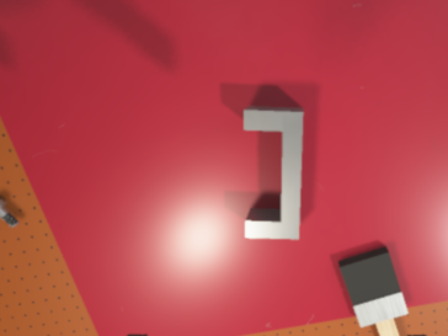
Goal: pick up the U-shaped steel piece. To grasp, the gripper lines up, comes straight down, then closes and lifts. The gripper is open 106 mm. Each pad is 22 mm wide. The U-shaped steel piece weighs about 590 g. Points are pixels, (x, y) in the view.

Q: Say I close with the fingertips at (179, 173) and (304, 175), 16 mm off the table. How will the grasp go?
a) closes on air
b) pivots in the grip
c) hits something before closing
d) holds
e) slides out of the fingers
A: d
